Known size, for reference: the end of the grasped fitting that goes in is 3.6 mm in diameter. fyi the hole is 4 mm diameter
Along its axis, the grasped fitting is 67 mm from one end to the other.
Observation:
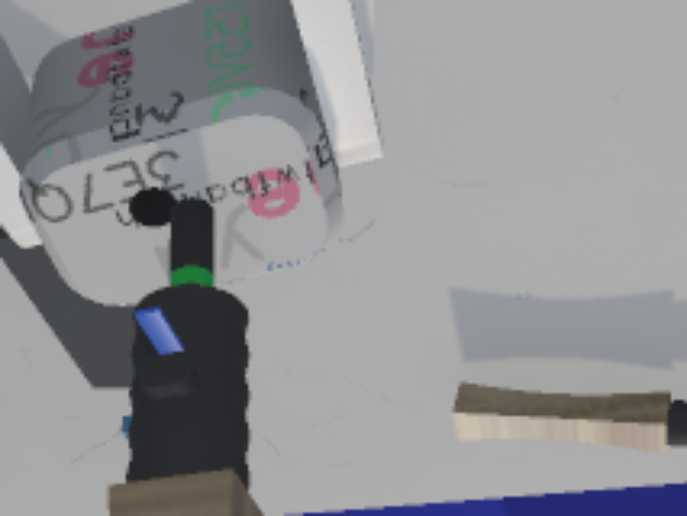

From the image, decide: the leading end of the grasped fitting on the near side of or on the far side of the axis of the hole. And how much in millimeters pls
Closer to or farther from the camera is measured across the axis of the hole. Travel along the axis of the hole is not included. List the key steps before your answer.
Tip at (192, 211), hole at (153, 207)
Gap along the axis ≈ 0.4 mm
Pushed straight in, it lands at (192, 207)
Its miss has a component of 0.7 px to the near side
Scale that way ≈ 9.56 px/mm
Offset = 0.7 / 9.56 = 0.1 mm
Final answer: near side, 0.1 mm
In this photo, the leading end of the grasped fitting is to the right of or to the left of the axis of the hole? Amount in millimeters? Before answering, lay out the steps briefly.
Tip at (192, 211), hole at (153, 207)
Gap along the axis ≈ 0.4 mm
Pushed straight in, it lands at (192, 207)
Its miss has a component of 38.8 px right
Scale that way ≈ 12.02 px/mm
Offset = 38.8 / 12.02 = 3.2 mm
Final answer: right, 3.2 mm
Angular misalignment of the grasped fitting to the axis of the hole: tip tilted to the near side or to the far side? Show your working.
If it were straight, the grasped fitting would be seen about 39° from end-on
It's seen about 51° from end-on
Its rear end leans 51 - 39 = 12° to the far side, so its tip points to the near side
Final answer: near side
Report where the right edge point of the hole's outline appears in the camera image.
(178, 208)
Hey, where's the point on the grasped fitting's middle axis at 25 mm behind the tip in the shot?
(188, 482)
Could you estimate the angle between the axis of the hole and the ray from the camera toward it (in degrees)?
39 deg
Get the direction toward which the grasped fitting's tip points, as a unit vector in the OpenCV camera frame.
[0.02, -0.90, 0.44]
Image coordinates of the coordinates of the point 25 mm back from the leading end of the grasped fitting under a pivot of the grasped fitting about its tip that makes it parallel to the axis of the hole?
(194, 444)
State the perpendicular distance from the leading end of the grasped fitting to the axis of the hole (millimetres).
3.2 mm
